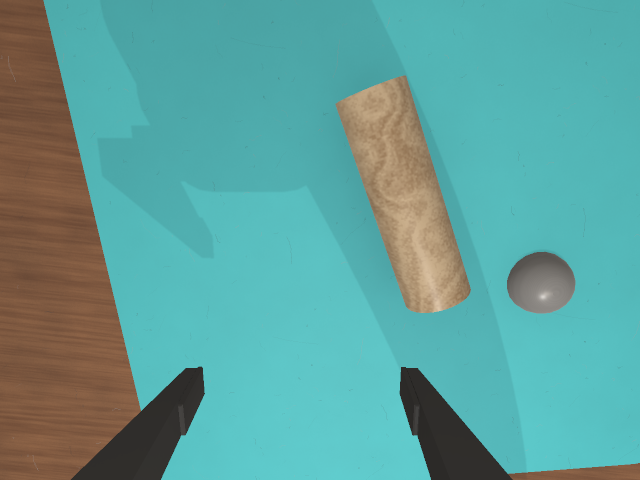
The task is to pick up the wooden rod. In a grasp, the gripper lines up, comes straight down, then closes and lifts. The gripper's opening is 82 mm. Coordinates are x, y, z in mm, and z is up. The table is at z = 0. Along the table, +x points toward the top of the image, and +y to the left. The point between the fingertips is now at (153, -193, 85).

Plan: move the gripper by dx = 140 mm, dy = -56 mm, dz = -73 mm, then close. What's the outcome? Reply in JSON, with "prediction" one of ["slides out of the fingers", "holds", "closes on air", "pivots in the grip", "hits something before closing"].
{"prediction": "closes on air"}

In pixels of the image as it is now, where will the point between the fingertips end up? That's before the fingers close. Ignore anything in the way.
(415, 53)

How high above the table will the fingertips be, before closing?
13 mm

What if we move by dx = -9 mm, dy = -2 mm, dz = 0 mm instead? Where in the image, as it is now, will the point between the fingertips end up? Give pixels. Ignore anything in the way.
(306, 398)

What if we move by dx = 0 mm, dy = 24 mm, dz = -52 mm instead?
(261, 324)

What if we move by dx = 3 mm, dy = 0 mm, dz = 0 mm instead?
(301, 374)

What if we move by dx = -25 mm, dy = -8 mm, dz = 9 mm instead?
(322, 447)
